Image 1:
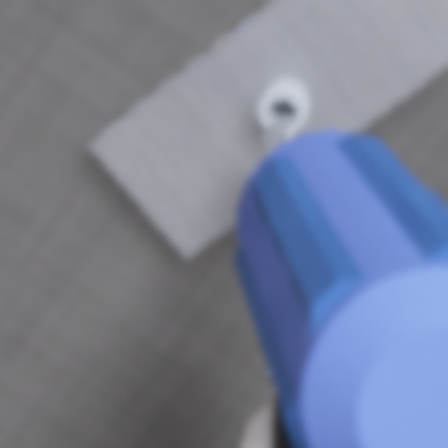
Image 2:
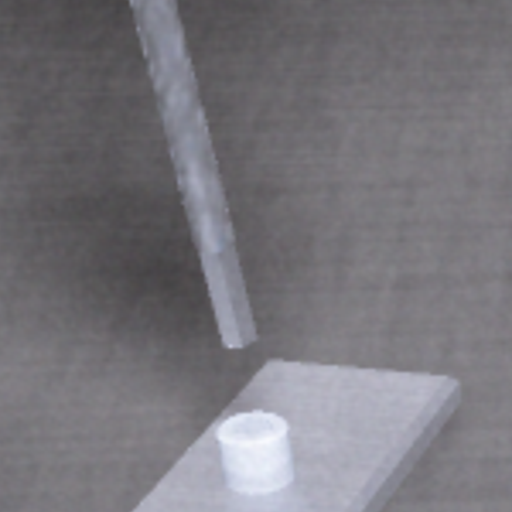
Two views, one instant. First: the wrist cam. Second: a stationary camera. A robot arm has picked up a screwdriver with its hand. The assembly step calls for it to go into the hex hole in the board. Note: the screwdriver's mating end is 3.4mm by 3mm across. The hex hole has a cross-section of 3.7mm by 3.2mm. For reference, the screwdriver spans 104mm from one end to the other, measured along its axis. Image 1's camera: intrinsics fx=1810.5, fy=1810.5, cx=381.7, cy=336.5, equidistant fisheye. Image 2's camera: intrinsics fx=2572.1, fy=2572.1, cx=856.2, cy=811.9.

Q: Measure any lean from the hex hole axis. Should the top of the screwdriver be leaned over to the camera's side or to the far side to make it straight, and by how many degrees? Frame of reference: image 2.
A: To the far side, 11 degrees.
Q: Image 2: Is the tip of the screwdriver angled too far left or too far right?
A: Too far right
